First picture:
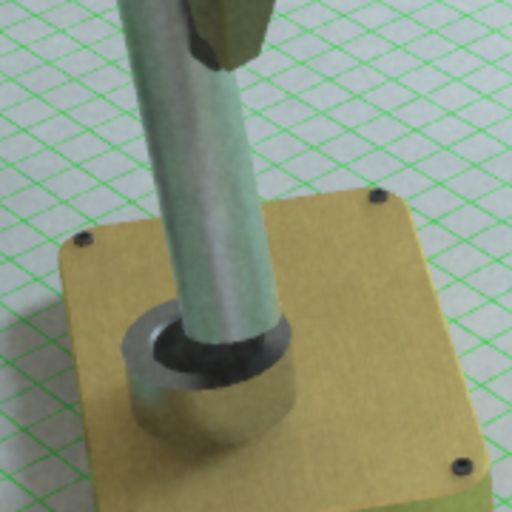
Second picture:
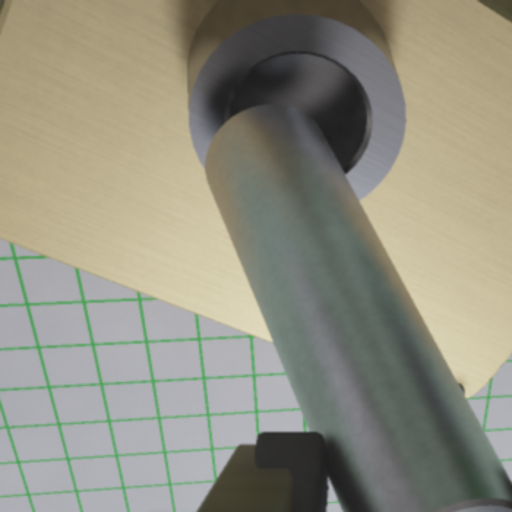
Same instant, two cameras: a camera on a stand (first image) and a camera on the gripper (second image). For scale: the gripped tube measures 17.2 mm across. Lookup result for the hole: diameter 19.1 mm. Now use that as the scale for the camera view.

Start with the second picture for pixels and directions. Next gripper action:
Tilt the gripped tube's rear end 11 degrees to the left and 4 degrees nearer to the camera, pivoting on its leading end. Move the gripped tube 5.2 mm to the right and 2.3 mm nearer to the camera. Then guide it straight in.
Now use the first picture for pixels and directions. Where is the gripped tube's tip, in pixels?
(233, 321)
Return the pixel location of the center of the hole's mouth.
(206, 340)
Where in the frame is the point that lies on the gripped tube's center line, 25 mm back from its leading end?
(207, 192)
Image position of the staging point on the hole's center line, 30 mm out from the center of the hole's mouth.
(187, 198)
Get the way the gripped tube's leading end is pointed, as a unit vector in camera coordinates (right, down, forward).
[0.10, 0.89, 0.44]
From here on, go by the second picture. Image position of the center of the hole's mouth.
(299, 124)
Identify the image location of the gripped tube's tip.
(267, 163)
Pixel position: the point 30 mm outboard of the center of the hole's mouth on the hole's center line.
(321, 250)
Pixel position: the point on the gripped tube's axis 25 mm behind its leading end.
(320, 276)
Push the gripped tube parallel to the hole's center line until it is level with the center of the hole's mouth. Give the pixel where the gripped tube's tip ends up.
(264, 144)
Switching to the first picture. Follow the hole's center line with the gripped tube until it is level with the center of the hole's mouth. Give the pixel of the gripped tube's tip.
(236, 344)
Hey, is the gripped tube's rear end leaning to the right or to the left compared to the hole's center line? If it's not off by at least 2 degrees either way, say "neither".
Left
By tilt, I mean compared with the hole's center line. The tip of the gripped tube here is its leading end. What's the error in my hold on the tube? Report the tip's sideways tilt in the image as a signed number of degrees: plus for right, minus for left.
4°
